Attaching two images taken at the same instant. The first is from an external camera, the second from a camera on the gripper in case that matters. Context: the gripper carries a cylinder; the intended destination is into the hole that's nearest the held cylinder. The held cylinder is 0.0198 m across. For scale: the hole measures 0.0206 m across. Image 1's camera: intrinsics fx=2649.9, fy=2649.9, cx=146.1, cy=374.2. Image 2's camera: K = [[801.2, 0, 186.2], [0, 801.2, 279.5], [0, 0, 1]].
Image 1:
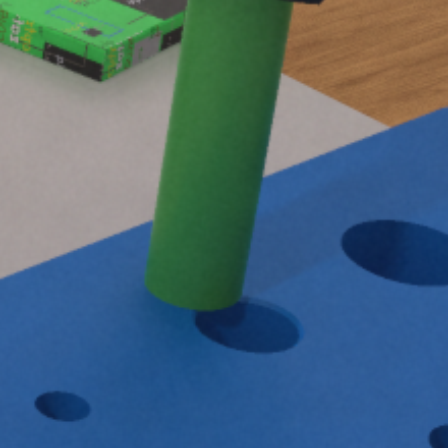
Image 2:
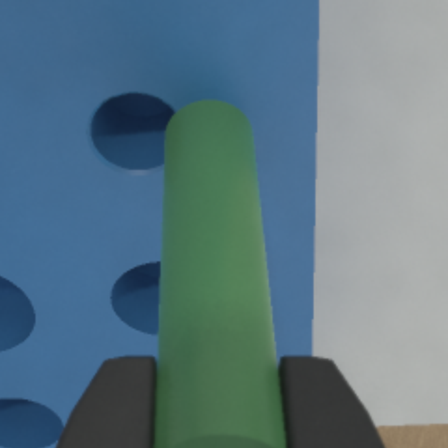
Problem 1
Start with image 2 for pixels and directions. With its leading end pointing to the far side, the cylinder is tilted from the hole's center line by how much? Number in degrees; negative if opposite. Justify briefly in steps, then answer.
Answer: Leading end at (208, 138)
50 mm back along its center line: (214, 297)
If it were straight, that would be at (212, 298)
The difference has a component of 0.9 px to the near side
At about 3.89 px/mm, that's 0.9 / 3.89 = 0.2 mm
Its back end leans asin(0.2 / 50) = 0° that way
So: 0
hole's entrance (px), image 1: (247, 323)
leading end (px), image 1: (193, 285)
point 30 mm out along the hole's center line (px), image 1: (274, 187)
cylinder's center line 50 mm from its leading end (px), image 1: (231, 56)
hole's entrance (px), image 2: (136, 135)
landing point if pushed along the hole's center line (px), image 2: (208, 137)
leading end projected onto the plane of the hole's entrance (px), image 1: (192, 286)

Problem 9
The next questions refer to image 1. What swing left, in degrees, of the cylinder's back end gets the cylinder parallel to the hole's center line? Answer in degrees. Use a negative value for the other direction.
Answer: -1
